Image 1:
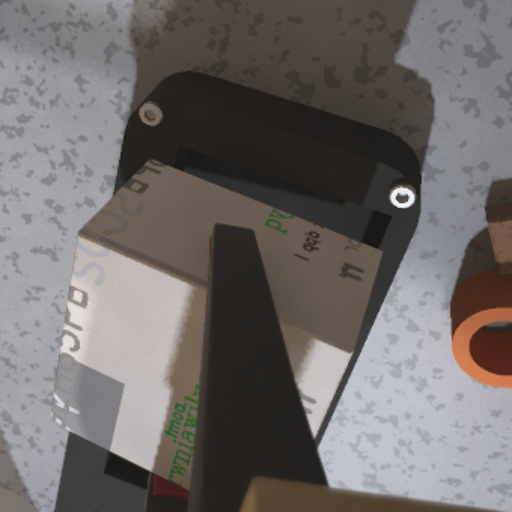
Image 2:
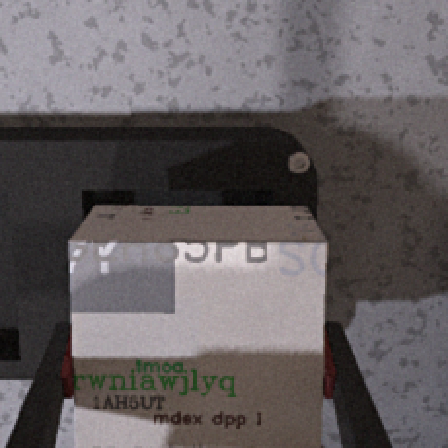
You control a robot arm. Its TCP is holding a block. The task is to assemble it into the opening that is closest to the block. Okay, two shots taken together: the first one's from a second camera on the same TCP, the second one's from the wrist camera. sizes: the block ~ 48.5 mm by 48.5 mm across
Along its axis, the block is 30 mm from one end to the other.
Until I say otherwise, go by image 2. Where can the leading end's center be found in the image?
(200, 306)
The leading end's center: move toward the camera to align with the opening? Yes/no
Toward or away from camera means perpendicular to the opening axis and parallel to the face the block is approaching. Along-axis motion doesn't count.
No
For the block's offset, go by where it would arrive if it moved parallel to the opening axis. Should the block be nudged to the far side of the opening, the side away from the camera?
Yes
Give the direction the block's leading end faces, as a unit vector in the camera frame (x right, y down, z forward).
[0.02, -0.16, 0.99]
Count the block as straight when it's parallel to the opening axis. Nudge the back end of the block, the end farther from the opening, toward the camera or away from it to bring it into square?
Away from it
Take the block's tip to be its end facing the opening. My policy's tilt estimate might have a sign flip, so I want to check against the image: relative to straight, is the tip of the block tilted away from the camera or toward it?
The tip is tilted away from the camera.
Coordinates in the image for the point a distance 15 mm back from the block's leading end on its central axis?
(199, 332)
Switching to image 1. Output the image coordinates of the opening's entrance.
(256, 265)
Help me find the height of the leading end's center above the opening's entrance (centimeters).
1.97 cm
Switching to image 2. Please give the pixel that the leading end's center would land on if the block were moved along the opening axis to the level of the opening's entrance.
(200, 271)
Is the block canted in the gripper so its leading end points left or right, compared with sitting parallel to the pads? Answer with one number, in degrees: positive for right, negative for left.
1
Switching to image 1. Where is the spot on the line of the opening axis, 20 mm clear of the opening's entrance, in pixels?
(237, 318)
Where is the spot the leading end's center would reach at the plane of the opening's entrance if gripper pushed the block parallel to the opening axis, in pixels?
(253, 243)
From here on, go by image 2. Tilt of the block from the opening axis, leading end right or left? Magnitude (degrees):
Right, 1 deg
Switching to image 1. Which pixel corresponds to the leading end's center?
(234, 294)
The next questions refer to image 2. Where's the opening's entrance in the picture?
(178, 278)
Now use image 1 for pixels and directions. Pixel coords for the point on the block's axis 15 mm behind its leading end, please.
(209, 339)
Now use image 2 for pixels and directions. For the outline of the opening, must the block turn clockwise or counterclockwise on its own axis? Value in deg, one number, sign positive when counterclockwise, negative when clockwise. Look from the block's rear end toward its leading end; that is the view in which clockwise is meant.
0
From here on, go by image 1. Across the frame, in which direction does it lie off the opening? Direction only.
left
